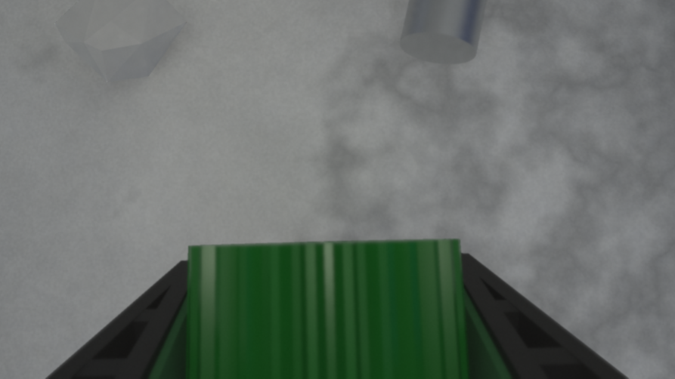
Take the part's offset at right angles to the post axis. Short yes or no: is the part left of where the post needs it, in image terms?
Yes
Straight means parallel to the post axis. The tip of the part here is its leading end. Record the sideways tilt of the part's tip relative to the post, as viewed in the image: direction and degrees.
Left, 15°
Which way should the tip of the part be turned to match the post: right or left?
Right
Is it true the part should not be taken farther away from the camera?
Yes
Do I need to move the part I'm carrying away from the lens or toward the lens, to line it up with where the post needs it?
I need to move it toward the lens.
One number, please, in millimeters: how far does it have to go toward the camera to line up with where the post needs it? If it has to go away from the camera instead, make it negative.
+1.2 mm
